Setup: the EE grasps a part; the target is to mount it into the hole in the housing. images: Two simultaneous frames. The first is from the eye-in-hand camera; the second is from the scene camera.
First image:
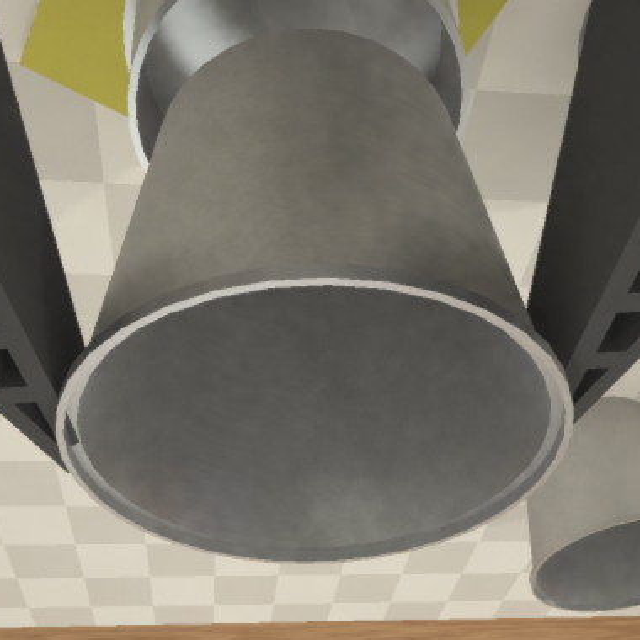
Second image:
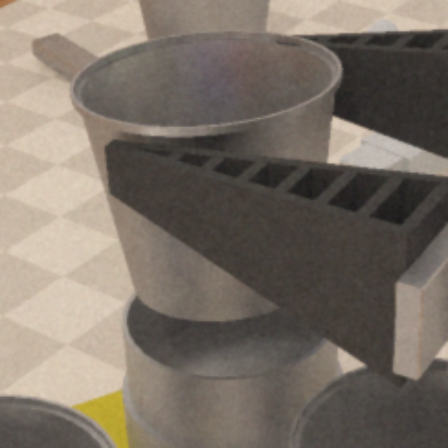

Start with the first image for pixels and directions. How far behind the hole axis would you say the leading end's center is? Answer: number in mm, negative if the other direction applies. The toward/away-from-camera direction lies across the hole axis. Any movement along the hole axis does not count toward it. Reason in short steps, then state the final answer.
The first image: leading end at (306, 173), hole at (300, 124)
The second image: leading end at (224, 274), hole at (229, 313)
Let g be the gap along the axis, d the offset away from the first image's camera, and s the offset to the right in the first image
s ≈ 0.1 mm
In the first image it looks 7.7 mm out along the axis: 0.53 g + 0.85 d = 7.7
In the second image it looks 10.8 mm out along the axis: 0.82 g + 0.27 d - 0.51 s = 10.8
Solving: g = 12.9 mm, d = 1.0 mm
So: 1.0
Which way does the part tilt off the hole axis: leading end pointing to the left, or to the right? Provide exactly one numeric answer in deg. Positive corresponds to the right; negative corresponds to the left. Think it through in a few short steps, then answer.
Leading end at (306, 173)
50 mm back along its center line: (313, 415)
If it were straight, that would be at (331, 397)
The difference has a component of 20.3 px to the left
At about 7.18 px/mm, that's 20.3 / 7.18 = 2.8 mm
Its rear end leans asin(2.8 / 50) = 3° that way, so its leading end points to the right
So: 3
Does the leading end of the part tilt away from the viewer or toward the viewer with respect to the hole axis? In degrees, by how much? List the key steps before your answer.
If it were straight, the part would be seen about 35° from end-on
It's seen about 39° from end-on
Its rear end leans 39 - 35 = 4° away from the viewer, so its leading end points toward the viewer
So: toward, 4 deg
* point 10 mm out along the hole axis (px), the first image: (304, 158)
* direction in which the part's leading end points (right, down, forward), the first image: [-0.02, -0.88, 0.48]
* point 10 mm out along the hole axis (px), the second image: (228, 283)
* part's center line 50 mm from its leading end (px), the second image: (208, 102)
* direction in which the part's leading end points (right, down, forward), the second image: [0.06, 0.86, 0.51]
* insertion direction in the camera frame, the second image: [0.02, 0.81, 0.58]
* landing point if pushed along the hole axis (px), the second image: (226, 313)
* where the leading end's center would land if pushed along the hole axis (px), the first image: (301, 128)
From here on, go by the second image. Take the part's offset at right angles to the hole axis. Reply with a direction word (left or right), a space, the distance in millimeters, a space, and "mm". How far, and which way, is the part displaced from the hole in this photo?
left 0.8 mm
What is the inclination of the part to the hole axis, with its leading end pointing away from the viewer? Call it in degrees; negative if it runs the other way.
-5
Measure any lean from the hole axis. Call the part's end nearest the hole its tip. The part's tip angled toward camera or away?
toward
